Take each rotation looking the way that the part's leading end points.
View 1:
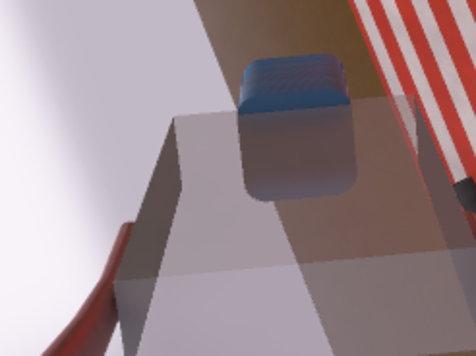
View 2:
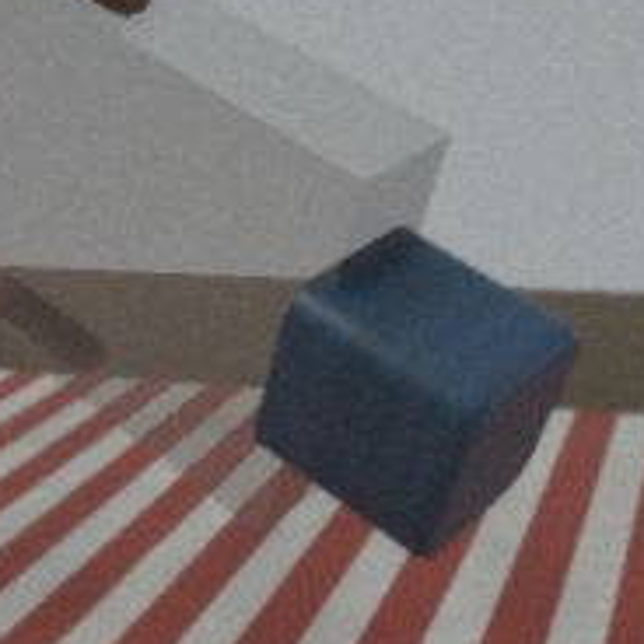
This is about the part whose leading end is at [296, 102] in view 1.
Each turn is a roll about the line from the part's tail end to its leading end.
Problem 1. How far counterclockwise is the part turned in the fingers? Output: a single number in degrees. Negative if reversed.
4
